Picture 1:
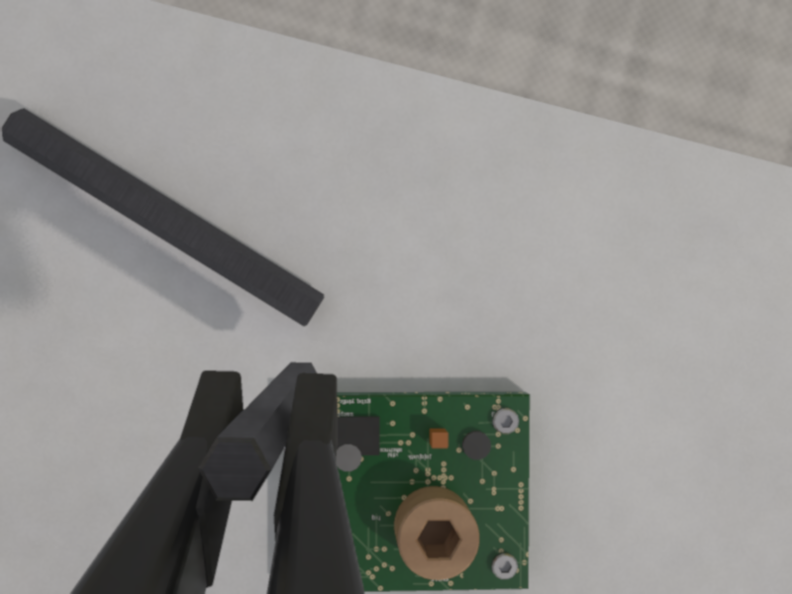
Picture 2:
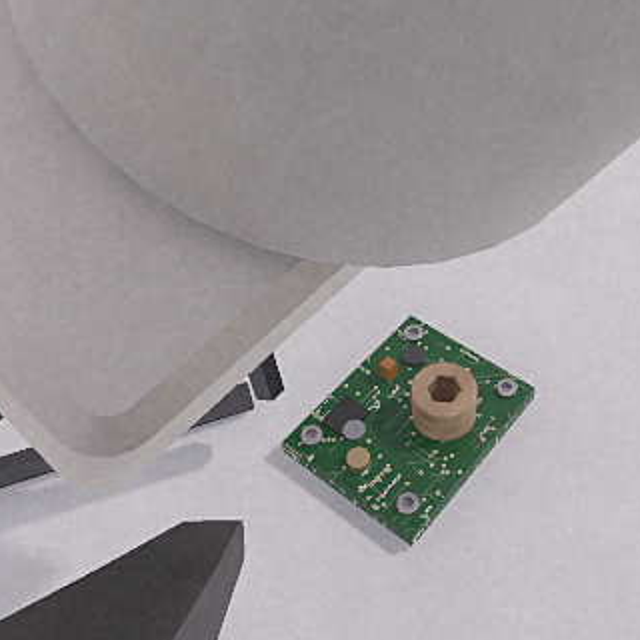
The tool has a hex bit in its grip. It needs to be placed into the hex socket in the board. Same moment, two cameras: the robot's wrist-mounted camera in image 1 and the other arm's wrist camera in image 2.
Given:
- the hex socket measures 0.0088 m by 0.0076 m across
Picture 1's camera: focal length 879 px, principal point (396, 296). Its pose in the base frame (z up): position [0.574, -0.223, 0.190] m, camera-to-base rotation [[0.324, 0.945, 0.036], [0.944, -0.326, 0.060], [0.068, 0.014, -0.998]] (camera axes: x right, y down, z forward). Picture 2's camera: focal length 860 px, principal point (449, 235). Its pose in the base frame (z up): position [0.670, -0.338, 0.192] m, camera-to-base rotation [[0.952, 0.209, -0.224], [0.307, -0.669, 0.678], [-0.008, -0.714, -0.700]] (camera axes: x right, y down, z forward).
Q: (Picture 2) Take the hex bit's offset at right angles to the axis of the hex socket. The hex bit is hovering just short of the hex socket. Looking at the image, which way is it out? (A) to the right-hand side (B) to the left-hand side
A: B

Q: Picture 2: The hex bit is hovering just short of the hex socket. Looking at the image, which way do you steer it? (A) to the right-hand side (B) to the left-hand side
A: A

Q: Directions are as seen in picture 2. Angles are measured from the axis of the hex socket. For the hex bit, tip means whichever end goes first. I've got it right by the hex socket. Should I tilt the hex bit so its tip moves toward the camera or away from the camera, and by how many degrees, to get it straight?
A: Tip toward the camera, 3°

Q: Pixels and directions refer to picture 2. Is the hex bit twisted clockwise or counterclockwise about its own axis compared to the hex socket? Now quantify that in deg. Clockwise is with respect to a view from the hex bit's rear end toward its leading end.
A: 1° clockwise

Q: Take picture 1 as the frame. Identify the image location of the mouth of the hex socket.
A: (438, 539)

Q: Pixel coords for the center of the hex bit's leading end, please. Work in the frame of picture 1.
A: (300, 380)

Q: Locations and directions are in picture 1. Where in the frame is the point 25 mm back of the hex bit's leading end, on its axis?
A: (285, 400)

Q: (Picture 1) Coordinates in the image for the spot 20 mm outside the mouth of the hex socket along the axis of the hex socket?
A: (452, 572)

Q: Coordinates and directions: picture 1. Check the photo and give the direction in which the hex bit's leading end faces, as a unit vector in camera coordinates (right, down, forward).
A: [-0.01, -0.04, 1.00]

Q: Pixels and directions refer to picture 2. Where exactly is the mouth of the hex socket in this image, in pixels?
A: (443, 388)

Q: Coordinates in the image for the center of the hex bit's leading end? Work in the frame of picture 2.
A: (269, 388)

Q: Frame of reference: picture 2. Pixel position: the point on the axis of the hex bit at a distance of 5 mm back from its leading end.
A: (265, 377)

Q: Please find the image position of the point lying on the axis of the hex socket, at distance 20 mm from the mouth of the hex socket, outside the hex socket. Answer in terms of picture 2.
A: (442, 337)

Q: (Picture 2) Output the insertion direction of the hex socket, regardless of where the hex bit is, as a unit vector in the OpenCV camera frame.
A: [0.01, 0.71, 0.70]

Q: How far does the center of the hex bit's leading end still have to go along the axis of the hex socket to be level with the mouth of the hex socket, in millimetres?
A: 3.4 mm

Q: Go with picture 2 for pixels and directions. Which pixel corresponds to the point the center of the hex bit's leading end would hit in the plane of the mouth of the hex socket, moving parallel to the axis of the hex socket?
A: (271, 396)

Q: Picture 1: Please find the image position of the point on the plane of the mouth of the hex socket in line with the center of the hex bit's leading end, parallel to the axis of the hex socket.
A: (301, 378)
